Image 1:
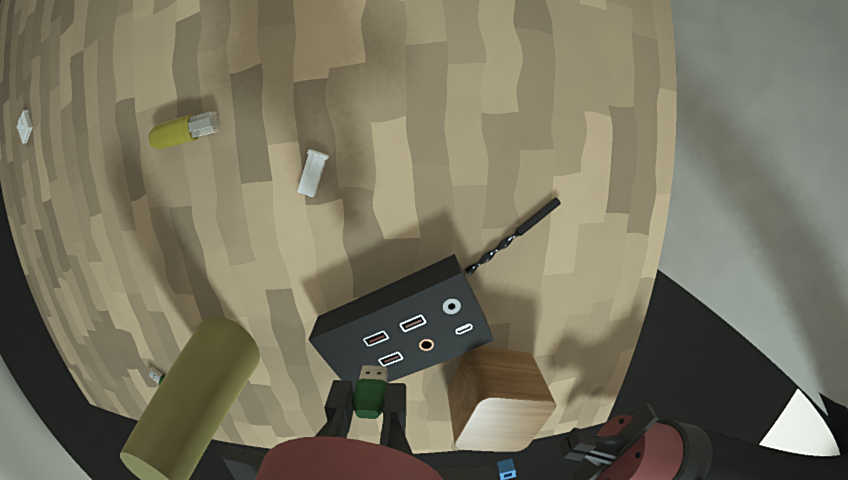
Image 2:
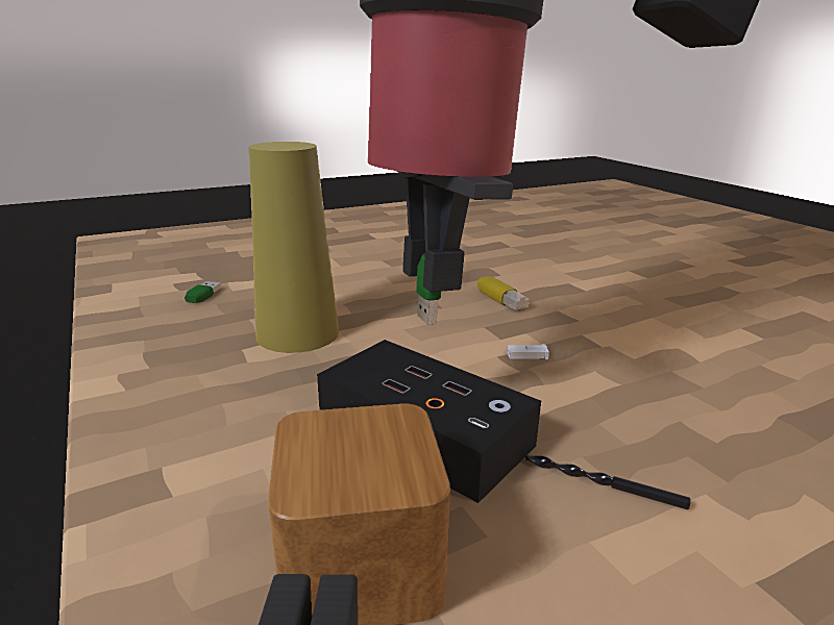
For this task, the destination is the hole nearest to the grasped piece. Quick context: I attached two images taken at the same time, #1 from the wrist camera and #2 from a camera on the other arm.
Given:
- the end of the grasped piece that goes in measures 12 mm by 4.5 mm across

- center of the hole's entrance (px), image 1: [375, 338]
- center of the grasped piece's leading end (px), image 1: [375, 369]
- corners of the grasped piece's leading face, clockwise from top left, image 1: [362, 364], [387, 365], [387, 373], [363, 372]
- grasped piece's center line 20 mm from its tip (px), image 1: [370, 397]
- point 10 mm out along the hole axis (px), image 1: [374, 350]
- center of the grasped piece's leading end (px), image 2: [426, 319]
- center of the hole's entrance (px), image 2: [418, 372]
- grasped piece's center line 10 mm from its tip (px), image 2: [428, 299]
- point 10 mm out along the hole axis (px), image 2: [418, 353]
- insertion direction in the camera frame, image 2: [-0.01, 0.91, 0.41]
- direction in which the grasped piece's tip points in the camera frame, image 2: [-0.06, 0.93, 0.35]
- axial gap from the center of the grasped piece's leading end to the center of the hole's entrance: 28 mm
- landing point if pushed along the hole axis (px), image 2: [425, 372]
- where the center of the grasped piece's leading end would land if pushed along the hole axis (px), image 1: [379, 334]
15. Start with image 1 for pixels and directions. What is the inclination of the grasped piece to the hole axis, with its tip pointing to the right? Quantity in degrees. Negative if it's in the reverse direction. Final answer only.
2.5
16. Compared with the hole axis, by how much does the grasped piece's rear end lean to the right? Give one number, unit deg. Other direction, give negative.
-2.5
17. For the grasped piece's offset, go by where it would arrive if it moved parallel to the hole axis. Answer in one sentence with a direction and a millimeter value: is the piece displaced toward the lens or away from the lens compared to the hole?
It is displaced 3 mm toward the lens.
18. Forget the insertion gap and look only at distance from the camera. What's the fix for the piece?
Move it away from the camera.
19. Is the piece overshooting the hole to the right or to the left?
right
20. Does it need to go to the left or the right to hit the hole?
left
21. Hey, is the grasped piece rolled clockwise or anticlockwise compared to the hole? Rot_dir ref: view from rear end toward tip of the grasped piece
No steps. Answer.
clockwise
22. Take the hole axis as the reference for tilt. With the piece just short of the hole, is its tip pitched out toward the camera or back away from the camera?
Back away from the camera
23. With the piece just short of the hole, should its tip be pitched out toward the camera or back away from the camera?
Out toward the camera
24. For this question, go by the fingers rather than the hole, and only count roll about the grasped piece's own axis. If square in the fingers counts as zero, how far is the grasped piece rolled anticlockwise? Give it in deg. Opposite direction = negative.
0.0
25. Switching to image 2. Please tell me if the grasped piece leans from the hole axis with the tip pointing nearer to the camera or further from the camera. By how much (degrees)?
3.4° nearer
